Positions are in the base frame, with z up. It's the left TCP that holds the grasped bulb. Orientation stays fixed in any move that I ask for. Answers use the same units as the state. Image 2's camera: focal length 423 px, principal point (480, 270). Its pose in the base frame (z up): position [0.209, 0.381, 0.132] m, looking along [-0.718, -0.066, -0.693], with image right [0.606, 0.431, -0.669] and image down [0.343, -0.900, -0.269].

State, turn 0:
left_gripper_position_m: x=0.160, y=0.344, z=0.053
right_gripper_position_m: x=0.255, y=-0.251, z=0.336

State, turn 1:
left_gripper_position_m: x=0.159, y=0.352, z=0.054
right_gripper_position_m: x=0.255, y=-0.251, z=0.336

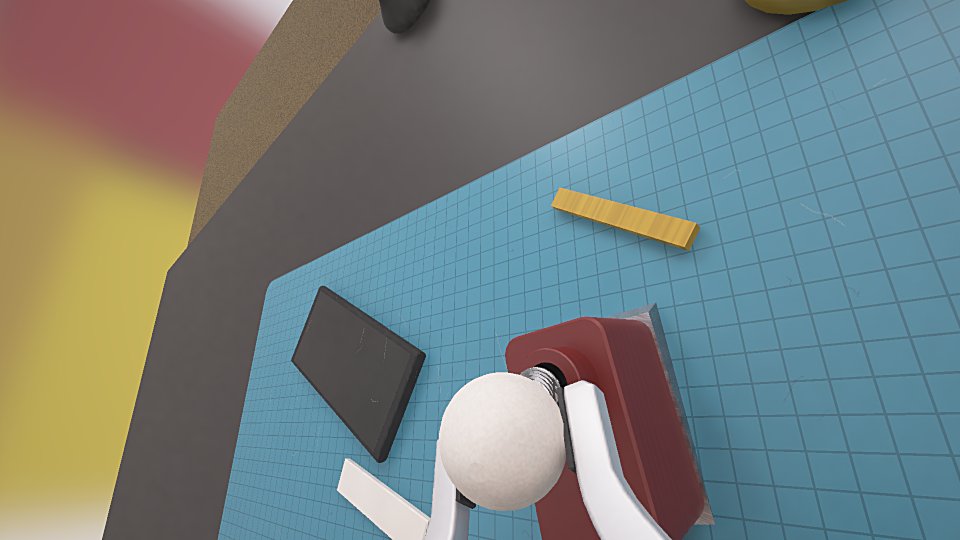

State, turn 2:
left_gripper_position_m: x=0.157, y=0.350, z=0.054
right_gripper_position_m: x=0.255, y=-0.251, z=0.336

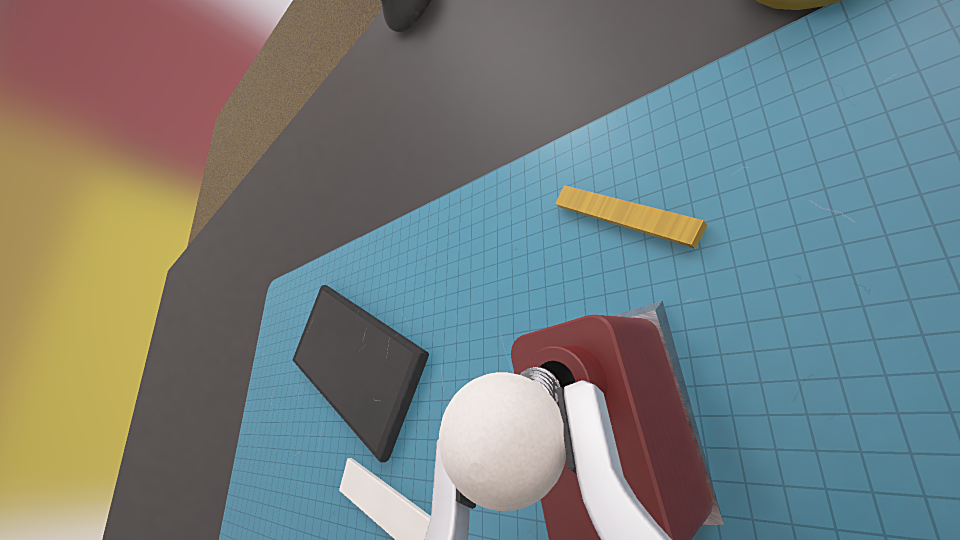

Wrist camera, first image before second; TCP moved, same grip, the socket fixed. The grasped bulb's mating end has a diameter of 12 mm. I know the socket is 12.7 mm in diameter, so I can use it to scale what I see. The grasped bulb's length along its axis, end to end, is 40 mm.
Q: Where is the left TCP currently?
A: x=0.157, y=0.350, z=0.054
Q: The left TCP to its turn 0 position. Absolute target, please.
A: x=0.160, y=0.344, z=0.053
